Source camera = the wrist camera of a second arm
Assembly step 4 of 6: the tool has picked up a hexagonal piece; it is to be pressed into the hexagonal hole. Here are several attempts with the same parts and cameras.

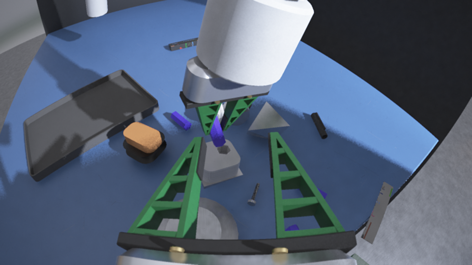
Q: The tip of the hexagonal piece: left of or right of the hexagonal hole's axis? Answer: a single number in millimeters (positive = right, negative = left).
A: -5

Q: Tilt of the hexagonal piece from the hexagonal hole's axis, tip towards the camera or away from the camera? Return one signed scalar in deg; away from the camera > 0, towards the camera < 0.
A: -10

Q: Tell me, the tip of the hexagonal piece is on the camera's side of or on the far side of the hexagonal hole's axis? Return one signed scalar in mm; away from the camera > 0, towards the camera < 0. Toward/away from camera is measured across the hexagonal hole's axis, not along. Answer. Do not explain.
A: -9

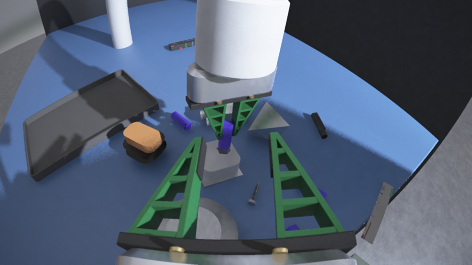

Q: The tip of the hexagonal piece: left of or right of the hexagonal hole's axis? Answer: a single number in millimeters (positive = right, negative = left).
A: 0

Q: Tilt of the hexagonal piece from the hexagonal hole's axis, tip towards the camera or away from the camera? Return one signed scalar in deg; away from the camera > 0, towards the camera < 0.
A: 0

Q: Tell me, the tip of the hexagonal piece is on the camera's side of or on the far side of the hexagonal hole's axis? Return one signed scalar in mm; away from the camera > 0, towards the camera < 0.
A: 0

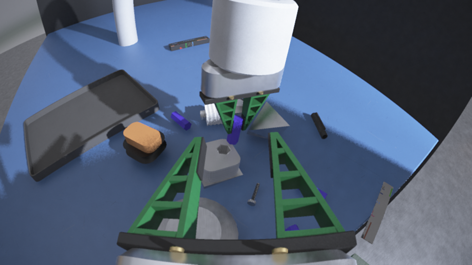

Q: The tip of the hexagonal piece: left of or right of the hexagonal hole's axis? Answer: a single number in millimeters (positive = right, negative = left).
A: 9

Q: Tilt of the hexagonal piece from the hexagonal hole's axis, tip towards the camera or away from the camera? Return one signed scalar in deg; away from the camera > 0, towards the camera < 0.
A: -4

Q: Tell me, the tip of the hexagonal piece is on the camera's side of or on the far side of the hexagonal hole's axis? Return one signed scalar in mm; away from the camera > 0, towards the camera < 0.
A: 14

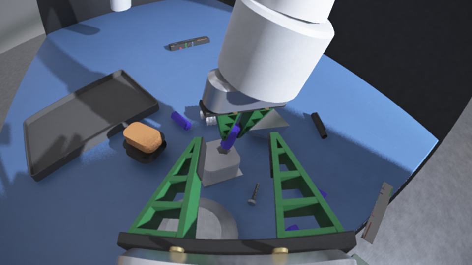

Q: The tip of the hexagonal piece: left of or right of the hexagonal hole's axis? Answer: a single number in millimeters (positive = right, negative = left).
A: 2

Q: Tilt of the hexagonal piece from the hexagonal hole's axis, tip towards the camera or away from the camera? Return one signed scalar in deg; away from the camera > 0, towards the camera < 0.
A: 9

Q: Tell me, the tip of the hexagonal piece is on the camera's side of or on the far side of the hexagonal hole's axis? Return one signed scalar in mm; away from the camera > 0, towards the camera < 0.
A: -1

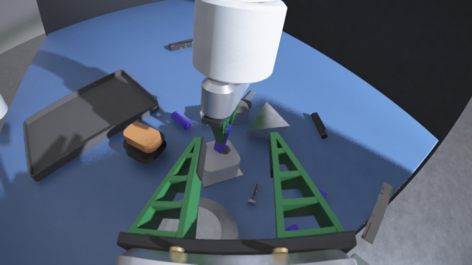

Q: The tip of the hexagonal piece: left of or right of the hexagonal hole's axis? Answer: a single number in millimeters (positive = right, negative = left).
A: -6

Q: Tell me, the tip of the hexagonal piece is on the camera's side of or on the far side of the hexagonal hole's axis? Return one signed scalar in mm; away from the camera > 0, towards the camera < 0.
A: -1

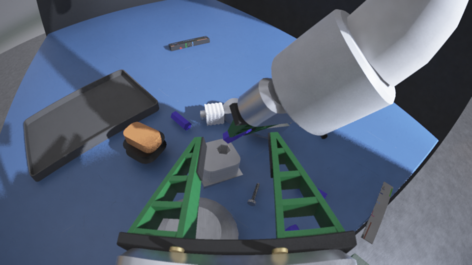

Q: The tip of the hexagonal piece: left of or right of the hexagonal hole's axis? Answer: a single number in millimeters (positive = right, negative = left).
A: 3

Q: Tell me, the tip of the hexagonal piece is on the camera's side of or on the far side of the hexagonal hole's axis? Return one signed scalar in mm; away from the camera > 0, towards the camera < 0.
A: -5

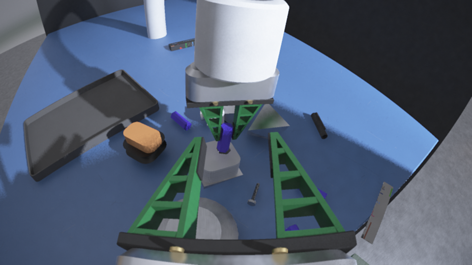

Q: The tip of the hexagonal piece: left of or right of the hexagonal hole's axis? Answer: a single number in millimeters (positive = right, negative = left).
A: -2

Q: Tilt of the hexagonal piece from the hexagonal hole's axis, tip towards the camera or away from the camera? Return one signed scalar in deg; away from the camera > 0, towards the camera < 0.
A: 0

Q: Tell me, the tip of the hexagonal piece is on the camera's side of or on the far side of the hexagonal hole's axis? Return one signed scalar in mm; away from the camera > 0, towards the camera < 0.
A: -1
